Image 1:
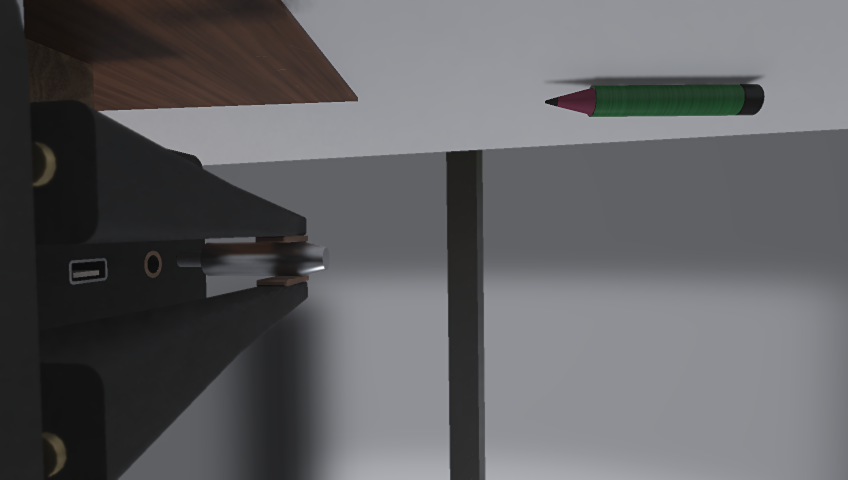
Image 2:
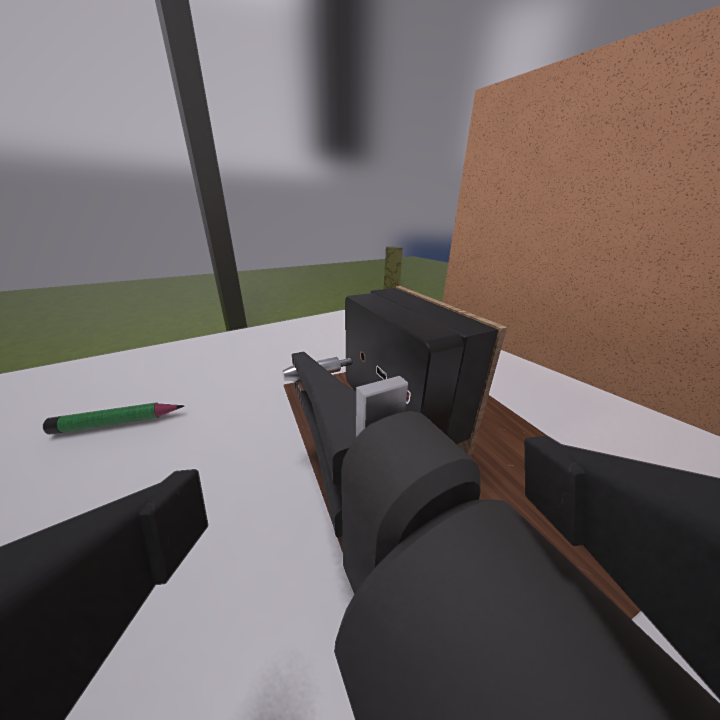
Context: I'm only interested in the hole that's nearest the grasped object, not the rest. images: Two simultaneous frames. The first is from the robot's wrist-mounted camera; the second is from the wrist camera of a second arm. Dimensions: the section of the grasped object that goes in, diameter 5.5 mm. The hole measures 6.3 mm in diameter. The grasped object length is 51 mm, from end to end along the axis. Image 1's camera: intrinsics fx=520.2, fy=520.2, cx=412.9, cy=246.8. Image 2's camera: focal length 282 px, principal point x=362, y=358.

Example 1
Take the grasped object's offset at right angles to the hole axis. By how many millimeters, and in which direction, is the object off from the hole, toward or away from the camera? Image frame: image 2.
0.7 mm away from the camera

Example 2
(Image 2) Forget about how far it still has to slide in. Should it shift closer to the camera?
Yes

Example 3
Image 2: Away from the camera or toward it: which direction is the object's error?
Away from the camera.

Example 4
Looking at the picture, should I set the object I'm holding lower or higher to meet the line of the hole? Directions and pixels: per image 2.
higher

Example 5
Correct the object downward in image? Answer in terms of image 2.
No

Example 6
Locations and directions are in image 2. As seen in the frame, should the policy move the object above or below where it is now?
Above
